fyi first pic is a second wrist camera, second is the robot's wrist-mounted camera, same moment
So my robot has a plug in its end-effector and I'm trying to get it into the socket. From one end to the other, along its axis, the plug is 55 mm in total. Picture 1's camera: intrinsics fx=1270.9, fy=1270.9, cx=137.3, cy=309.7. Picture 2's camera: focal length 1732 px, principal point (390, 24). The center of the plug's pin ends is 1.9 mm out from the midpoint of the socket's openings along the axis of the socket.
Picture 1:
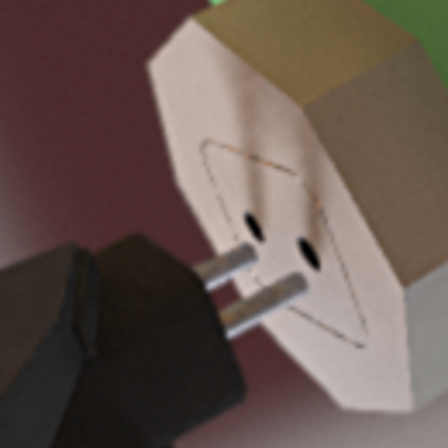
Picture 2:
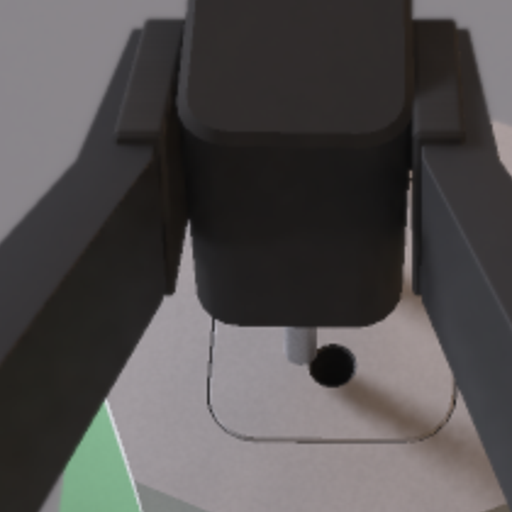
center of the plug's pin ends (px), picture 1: (277, 265)
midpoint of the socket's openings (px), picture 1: (280, 240)
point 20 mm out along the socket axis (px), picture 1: (179, 299)
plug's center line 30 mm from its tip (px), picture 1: (121, 349)
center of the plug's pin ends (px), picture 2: (303, 291)
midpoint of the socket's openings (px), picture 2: (334, 302)
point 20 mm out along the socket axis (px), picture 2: (330, 224)
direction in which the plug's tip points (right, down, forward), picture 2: [-0.03, 0.65, 0.76]
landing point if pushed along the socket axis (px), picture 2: (303, 298)
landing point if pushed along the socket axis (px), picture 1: (286, 260)
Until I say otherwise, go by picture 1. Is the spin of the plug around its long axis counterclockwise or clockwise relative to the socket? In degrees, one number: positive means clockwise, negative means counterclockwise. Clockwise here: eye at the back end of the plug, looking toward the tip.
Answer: 0
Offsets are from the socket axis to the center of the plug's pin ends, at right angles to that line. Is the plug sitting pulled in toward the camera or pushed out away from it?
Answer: Pushed out away from the camera, 2.5 mm.
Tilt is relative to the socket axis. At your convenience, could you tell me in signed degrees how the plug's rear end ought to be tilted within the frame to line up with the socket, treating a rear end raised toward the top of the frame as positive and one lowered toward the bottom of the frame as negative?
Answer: -3°
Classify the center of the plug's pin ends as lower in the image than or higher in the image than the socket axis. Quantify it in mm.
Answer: lower, 3.5 mm
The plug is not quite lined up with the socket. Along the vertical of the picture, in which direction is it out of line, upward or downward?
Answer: Downward
